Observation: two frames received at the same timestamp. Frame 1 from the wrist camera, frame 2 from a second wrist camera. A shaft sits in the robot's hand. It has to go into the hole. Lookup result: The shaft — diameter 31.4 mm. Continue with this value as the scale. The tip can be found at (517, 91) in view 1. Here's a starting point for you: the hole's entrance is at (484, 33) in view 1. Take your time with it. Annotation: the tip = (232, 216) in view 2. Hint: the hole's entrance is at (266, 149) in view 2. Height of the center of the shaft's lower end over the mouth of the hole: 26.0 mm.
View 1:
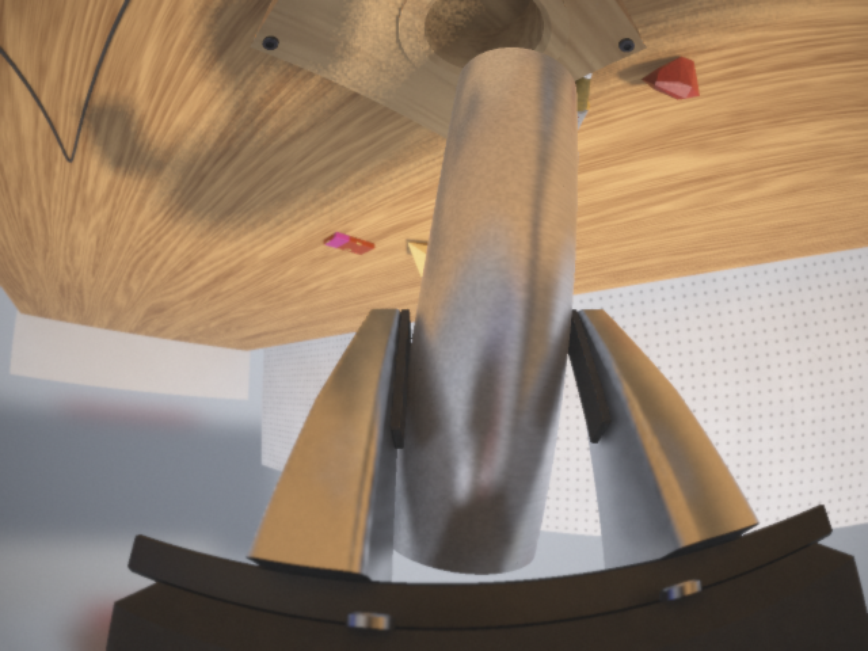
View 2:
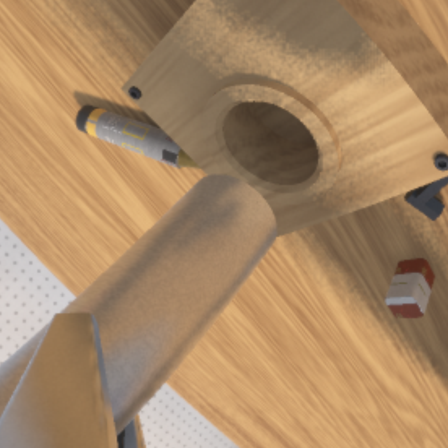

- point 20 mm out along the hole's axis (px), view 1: (489, 75)
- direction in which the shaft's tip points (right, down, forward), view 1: [0.15, -0.97, 0.17]
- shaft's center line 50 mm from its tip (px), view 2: (132, 327)
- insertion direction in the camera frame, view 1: [-0.01, -0.98, 0.20]
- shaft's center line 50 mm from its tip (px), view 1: (500, 266)
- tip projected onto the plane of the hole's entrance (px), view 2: (266, 163)
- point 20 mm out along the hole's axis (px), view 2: (240, 189)
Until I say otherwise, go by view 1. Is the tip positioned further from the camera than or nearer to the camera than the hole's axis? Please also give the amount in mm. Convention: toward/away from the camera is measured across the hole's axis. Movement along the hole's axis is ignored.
further, 1.5 mm
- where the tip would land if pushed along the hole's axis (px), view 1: (507, 34)
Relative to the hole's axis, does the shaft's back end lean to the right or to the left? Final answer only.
left
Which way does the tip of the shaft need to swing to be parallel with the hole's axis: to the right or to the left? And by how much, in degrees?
left, 9°
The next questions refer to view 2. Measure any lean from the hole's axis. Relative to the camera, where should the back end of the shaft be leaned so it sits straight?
Away from the camera
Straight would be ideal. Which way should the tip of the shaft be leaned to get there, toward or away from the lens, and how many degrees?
Toward the lens, 8°
